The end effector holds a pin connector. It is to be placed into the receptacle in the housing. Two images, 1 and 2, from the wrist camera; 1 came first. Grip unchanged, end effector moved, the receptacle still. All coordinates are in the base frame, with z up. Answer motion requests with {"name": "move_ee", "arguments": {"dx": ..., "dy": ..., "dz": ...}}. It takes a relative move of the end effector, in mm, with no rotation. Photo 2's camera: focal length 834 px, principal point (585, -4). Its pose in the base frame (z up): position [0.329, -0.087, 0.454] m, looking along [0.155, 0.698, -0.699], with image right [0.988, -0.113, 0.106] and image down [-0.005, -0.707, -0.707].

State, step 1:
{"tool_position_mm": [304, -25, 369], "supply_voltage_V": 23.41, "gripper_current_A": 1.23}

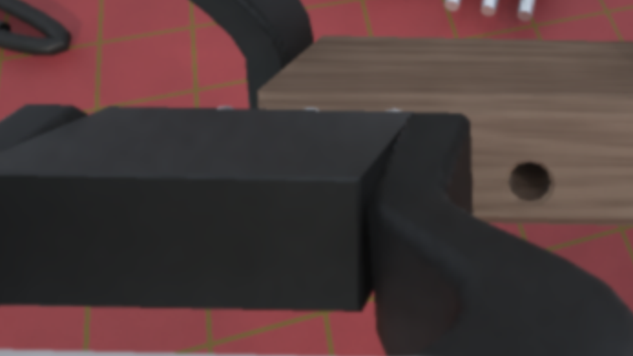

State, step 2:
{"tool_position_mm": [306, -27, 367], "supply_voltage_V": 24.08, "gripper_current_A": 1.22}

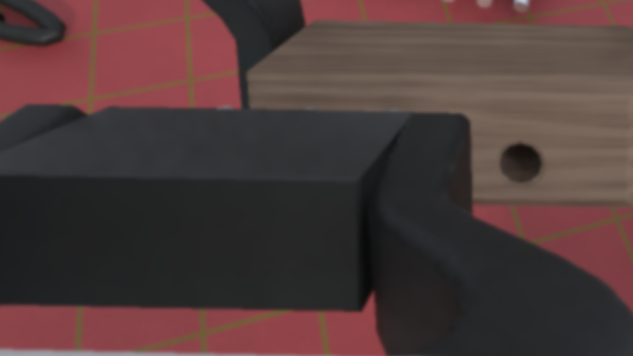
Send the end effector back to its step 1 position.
{"name": "move_ee", "arguments": {"dx": -2, "dy": 2, "dz": 2}}
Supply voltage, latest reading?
24.08 V
